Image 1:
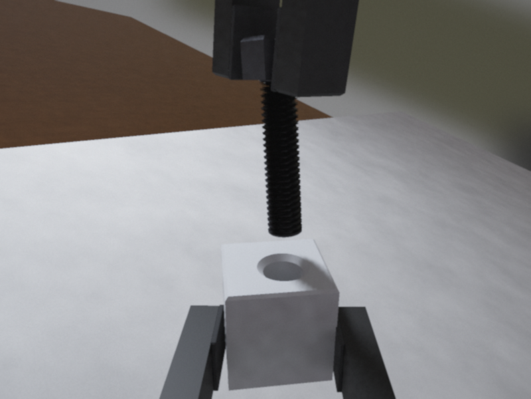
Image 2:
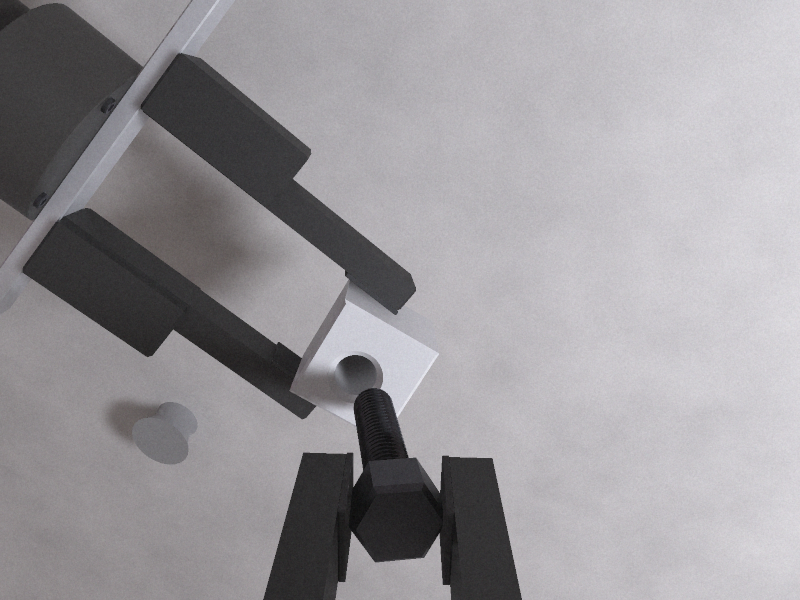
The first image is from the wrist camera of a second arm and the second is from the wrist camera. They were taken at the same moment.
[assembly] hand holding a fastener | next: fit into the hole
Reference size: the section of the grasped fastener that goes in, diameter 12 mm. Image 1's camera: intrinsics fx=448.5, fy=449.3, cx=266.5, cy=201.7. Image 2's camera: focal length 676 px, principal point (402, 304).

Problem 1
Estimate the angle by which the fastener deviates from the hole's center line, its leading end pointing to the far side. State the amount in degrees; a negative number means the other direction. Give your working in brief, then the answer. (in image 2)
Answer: Leading end at (372, 405)
50 mm back along its center line: (393, 495)
If it were straight, that would be at (367, 492)
The difference has a component of 1.2 px to the far side
At about 3.9 px/mm, that's 1.2 / 3.9 = 0.3 mm
Its rear end leans asin(0.3 / 50) = 0° that way
=> 0
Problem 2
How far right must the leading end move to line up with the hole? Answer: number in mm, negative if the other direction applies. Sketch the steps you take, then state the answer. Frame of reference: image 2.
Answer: Leading end at (372, 405), hole at (355, 377)
Gap along the axis ≈ 8.9 mm
Pushed straight in, it lands at (373, 393)
Its miss has a component of 20.0 px right
Scale that way ≈ 3.2 px/mm
Offset = 20.0 / 3.2 = 6.2 mm
=> -6.2
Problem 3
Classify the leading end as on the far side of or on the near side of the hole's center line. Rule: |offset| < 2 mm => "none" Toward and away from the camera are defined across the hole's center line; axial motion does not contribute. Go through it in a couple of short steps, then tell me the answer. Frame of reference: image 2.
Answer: Image 2: leading end at (372, 405), hole at (355, 377)
Image 1: leading end at (285, 231), hole at (283, 266)
Let g be the gap along the axis, d the offset away from image 2's camera, and s the offset to the right in image 2
s ≈ 6.2 mm
In image 2 it looks 7.5 mm out along the axis: 0.36 g + 0.93 d - 0.04 s = 7.5
In image 1 it looks 11.7 mm out along the axis: 0.85 g + 0.3 d + 0.43 s = 11.7
Solving: g = 8.9 mm, d = 4.9 mm
=> far side
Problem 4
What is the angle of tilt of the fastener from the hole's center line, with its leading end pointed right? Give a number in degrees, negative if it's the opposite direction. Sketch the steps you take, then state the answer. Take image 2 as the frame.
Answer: Leading end at (372, 405)
50 mm back along its center line: (393, 495)
If it were straight, that would be at (367, 492)
The difference has a component of 26.2 px right
At about 4.35 px/mm, that's 26.2 / 4.35 = 6.0 mm
Its rear end leans asin(6.0 / 50) = 7° that way, so its leading end points left
=> -7
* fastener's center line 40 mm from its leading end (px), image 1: (279, 111)
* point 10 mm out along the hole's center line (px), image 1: (283, 239)
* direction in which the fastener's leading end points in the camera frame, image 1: [0.06, 0.95, 0.30]
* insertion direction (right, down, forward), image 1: [0.00, 0.92, 0.40]
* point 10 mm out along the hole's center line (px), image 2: (353, 389)
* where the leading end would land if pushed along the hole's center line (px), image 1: (284, 254)
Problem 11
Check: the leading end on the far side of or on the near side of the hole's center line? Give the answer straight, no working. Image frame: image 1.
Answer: far side
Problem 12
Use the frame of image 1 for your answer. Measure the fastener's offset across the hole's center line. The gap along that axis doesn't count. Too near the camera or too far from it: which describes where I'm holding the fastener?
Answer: Too far from it.
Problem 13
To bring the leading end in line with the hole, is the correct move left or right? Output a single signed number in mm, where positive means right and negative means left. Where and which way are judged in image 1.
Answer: -0.4
